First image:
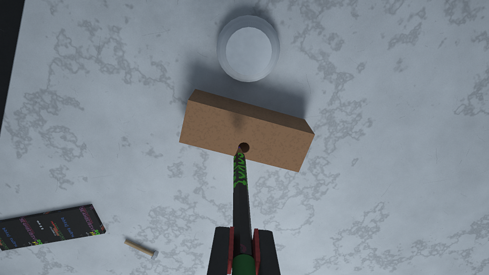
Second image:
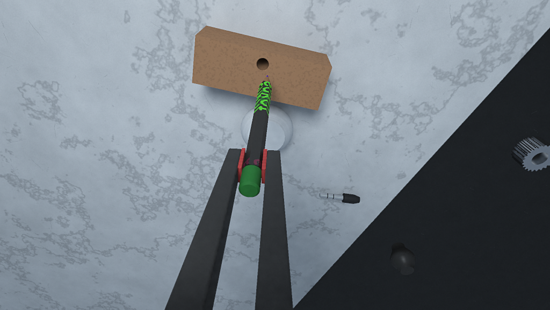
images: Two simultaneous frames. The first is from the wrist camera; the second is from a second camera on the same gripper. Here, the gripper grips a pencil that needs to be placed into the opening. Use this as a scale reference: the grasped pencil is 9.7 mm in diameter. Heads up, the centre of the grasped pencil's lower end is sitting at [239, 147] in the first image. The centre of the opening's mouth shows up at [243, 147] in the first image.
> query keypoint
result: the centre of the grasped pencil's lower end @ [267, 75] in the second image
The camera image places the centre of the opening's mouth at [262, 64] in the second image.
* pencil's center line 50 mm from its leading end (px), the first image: [240, 175]
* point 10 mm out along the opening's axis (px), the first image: [244, 152]
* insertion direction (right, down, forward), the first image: [-0.01, -0.40, 0.92]
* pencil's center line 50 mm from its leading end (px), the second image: [263, 103]
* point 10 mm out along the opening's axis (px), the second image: [261, 68]
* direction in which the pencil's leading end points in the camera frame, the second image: [0.04, -0.59, 0.81]
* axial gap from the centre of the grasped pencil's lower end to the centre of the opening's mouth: 11 mm
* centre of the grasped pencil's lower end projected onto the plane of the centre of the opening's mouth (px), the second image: [268, 71]
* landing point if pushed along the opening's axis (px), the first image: [239, 141]

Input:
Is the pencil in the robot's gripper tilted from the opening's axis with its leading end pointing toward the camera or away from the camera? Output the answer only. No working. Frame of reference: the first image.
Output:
away

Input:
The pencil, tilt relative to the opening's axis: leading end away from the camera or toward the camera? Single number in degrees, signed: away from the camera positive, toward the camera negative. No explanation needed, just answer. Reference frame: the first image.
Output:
2

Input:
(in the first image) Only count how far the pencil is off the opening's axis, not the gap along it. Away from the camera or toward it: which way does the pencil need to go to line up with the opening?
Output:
away

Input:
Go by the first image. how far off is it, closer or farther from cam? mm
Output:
closer, 6 mm

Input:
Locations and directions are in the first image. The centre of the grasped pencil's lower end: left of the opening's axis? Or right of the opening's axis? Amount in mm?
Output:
left, 4 mm

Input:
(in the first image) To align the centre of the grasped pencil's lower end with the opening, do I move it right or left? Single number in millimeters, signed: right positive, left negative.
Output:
4

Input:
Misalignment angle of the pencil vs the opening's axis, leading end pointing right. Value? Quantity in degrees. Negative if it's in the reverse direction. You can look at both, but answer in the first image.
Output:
-1
